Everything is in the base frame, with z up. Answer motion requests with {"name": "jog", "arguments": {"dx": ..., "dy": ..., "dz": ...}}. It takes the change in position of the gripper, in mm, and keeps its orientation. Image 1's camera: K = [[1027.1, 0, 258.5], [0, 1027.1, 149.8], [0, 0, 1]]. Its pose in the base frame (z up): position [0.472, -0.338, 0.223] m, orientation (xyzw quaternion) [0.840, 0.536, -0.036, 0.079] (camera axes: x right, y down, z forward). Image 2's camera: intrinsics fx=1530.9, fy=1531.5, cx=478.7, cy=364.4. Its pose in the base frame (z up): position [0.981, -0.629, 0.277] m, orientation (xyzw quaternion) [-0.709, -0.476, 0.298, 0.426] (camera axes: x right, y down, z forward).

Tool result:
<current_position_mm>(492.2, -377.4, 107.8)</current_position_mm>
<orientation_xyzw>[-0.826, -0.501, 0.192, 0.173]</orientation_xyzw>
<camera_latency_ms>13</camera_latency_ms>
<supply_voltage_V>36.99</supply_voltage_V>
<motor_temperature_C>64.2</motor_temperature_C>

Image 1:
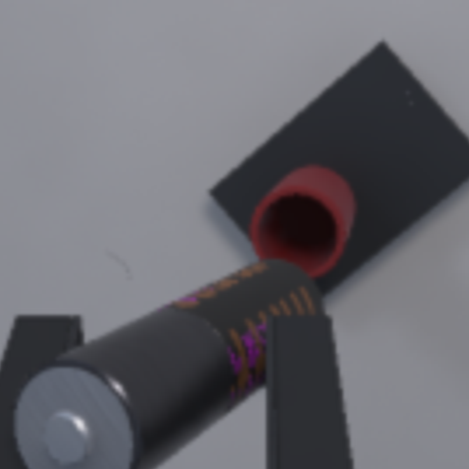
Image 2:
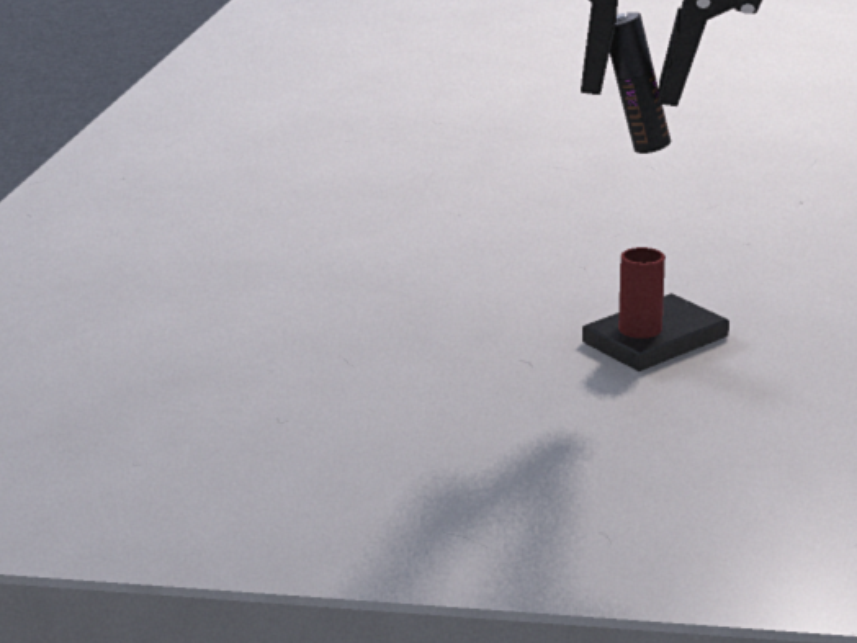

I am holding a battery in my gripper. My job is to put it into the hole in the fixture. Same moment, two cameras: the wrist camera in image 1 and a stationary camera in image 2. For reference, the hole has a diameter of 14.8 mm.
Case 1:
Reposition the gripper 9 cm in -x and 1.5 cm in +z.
{"name": "jog", "arguments": {"dx": -90.0, "dy": 0.0, "dz": 15.0}}
